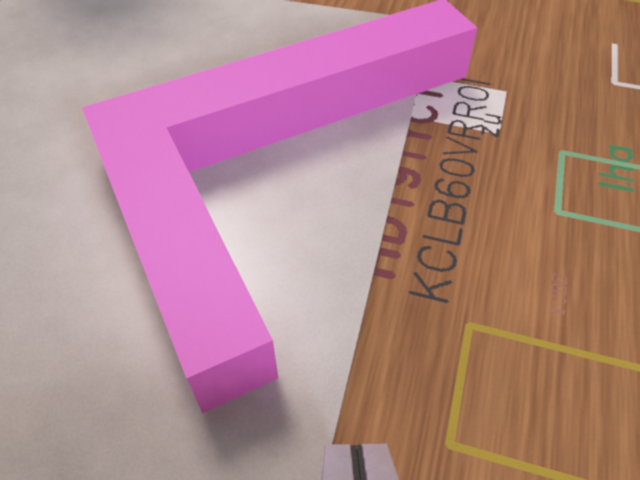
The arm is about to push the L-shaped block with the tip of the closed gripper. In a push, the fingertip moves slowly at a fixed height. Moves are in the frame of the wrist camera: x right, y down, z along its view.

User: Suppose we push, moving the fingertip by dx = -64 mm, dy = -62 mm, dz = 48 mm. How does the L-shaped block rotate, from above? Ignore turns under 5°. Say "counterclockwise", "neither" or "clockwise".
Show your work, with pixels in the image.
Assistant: The push goes from (356, 479) to (160, 240).
In the image, it goes mostly up.
The center of mass is at (257, 143). Projected to the push's height, it's at (257, 138).
The push's line passes left of the center of mass.
Pushing up, left of the center of mass, turns it clockwise.
Answer: clockwise

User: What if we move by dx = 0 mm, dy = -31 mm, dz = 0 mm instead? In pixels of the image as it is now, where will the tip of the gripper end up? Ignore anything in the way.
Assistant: (356, 362)

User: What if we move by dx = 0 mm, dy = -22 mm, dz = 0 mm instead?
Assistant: (356, 395)

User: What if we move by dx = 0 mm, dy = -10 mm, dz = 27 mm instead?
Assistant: (350, 411)

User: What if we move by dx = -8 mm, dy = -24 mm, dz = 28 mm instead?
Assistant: (324, 364)

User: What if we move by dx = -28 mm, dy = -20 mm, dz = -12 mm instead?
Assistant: (243, 418)
